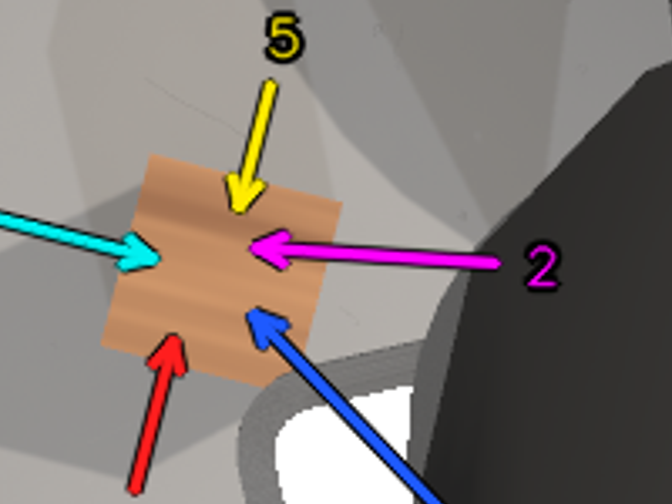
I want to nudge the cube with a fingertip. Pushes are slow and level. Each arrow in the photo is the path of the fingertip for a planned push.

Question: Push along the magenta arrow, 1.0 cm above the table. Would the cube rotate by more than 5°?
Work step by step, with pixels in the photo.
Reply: The push goes from (495, 263) to (257, 247).
In the photo, it goes mostly left.
The center of mass is at (225, 278).
The push's line passes above the center of mass.
Pushing left, above the center of mass, turns it counterclockwise.
Answer: Yes.
